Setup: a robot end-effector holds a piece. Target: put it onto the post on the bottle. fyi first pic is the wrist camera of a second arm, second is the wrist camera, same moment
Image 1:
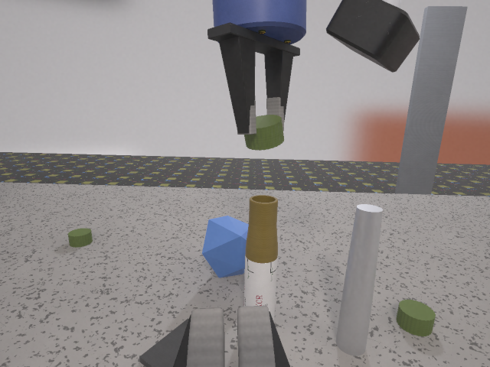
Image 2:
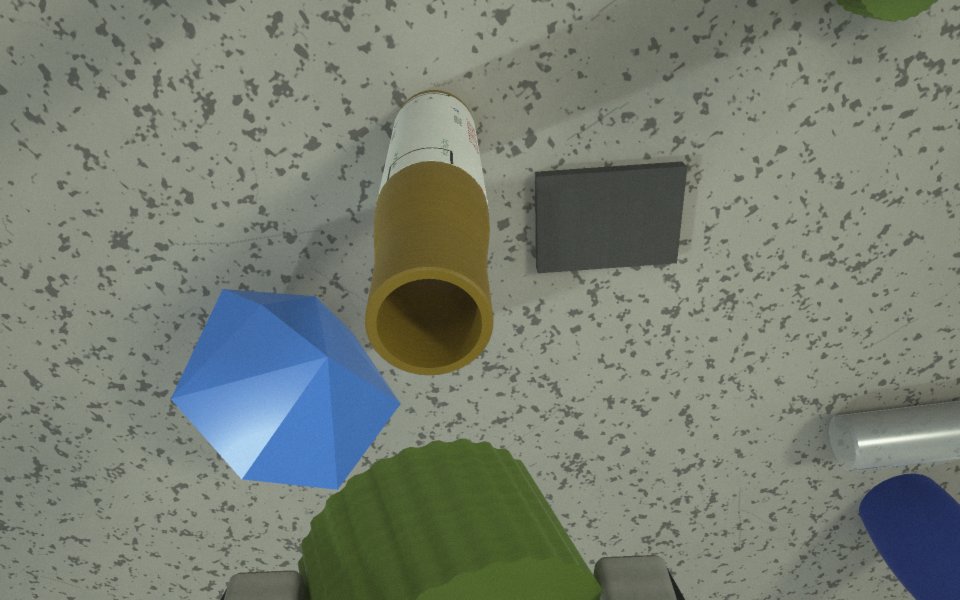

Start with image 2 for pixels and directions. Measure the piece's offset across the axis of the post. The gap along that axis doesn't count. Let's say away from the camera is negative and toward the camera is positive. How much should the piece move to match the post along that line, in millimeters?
+0.9 mm
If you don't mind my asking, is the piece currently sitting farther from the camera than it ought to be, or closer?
farther
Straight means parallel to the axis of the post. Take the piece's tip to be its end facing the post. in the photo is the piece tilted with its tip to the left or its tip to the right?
left
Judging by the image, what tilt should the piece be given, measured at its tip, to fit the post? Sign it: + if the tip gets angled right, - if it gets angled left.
19°
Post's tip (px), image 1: x=263, y=198
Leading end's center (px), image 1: x=264, y=142
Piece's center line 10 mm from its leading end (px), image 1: x=263, y=130
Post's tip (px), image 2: x=429, y=325
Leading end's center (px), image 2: x=424, y=536
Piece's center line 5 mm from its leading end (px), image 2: x=437, y=569
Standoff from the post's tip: 46.6 mm
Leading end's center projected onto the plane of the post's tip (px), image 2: x=429, y=329
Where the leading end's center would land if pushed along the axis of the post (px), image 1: x=262, y=198
